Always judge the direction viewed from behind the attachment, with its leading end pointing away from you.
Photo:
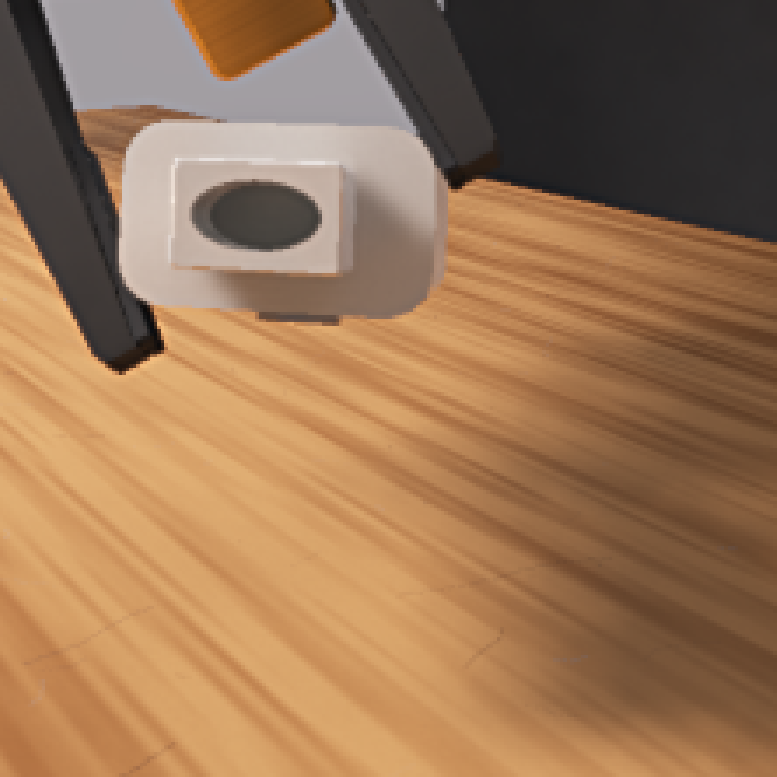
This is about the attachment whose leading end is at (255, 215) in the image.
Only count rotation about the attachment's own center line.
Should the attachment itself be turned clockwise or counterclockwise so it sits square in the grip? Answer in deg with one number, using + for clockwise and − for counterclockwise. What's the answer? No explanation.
31

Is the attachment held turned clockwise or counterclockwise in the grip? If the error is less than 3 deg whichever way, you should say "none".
Counterclockwise
